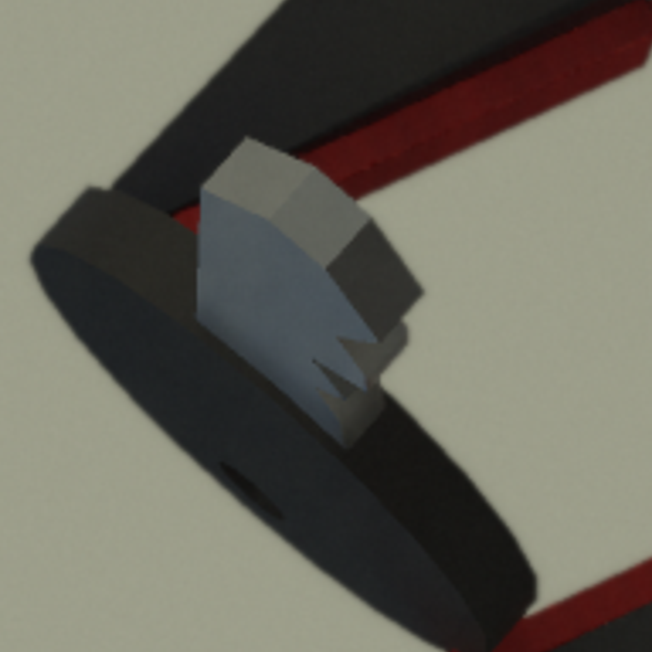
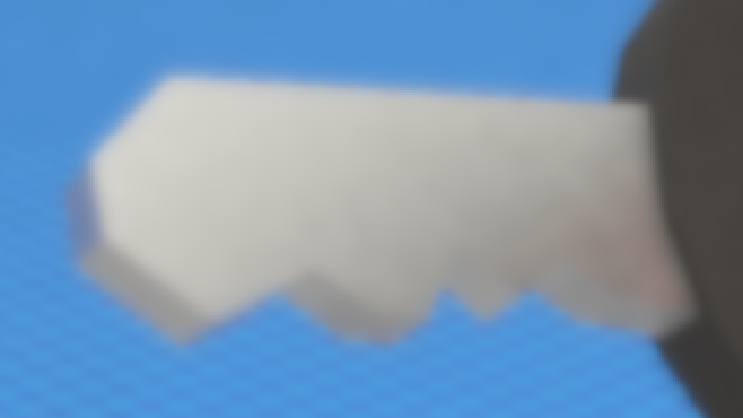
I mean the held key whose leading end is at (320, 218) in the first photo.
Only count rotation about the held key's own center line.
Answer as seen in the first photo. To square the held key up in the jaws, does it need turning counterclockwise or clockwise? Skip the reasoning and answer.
Clockwise
